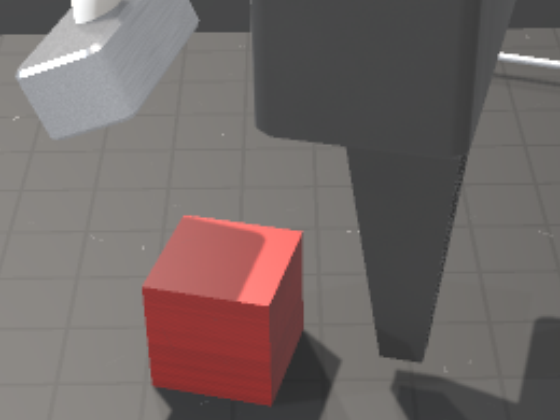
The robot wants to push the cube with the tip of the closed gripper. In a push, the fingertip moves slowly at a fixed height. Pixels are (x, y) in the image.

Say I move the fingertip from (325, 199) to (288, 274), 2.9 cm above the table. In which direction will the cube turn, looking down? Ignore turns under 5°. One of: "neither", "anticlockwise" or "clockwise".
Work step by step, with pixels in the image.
In the image, it goes mostly down.
The center of mass is at (227, 308). Projected to the push's height, it's at (225, 288).
The push's line passes right of the center of mass.
Pushing down, right of the center of mass, turns it clockwise.
Answer: clockwise
